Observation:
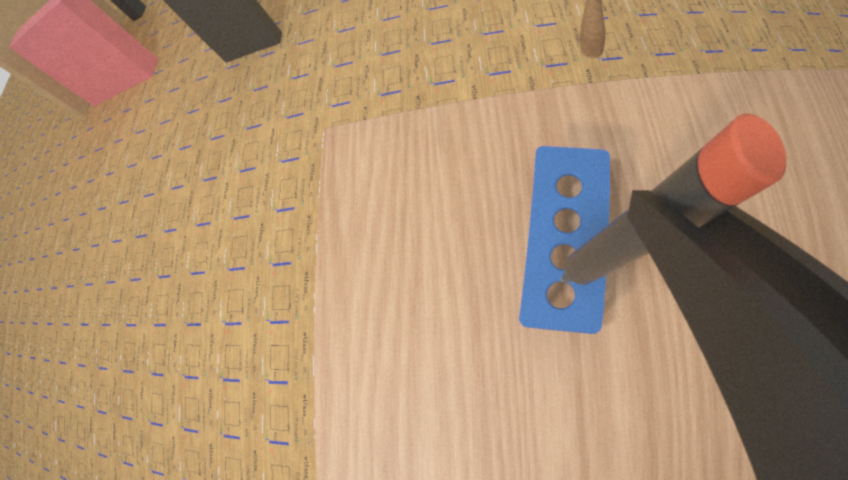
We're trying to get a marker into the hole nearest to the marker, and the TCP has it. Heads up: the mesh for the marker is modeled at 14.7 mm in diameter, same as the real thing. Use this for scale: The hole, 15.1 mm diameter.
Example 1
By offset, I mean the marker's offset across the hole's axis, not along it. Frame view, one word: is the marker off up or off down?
up
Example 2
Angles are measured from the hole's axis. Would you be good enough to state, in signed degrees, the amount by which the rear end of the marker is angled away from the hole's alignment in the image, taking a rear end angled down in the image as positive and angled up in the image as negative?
+3.2°
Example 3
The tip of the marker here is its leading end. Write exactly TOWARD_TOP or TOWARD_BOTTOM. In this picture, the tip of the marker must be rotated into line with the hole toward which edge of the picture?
TOWARD_BOTTOM
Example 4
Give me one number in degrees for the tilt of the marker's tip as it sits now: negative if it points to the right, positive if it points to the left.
+14.7°
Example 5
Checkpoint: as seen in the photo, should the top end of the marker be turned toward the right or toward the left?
left
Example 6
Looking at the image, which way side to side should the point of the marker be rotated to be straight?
Right
